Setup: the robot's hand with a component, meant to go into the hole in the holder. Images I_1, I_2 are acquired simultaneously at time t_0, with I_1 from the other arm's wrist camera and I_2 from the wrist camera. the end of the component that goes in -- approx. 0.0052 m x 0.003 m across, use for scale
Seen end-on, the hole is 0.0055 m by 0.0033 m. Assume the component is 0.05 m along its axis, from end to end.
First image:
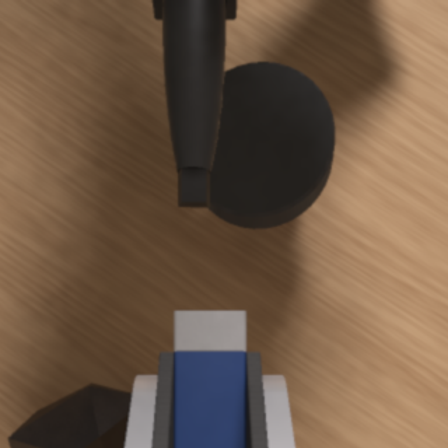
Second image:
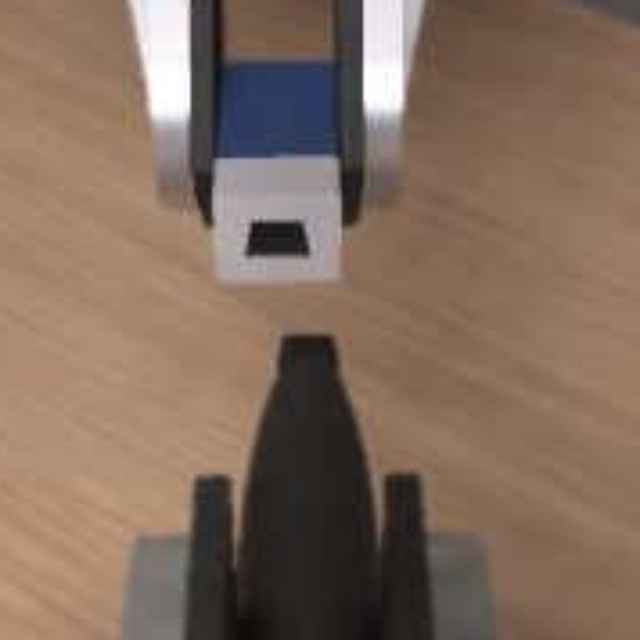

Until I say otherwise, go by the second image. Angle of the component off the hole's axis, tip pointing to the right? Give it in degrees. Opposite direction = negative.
0
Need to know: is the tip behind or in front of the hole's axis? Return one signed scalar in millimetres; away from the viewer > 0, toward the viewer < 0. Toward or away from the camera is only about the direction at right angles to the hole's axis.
-1
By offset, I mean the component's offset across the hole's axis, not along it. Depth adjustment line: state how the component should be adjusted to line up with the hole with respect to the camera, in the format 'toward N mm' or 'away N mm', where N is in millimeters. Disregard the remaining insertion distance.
away 1 mm
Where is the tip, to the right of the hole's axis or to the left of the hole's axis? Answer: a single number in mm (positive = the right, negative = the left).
3
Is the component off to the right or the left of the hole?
It's off to the right.
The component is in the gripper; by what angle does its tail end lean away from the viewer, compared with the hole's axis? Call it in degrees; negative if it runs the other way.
-3
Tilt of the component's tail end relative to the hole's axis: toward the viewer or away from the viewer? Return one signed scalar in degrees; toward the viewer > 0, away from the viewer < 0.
3
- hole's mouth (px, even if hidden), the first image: (209, 315)
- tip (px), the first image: (193, 205)
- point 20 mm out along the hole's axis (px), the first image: (209, 191)
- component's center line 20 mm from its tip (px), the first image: (194, 76)
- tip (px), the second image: (307, 349)
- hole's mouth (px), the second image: (277, 239)
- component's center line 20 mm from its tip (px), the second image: (308, 504)
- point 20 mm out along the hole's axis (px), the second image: (275, 378)
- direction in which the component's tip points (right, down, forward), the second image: [0.00, -0.68, 0.73]
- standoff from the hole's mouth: 18 mm
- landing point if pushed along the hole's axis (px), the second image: (306, 229)
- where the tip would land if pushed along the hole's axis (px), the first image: (193, 314)
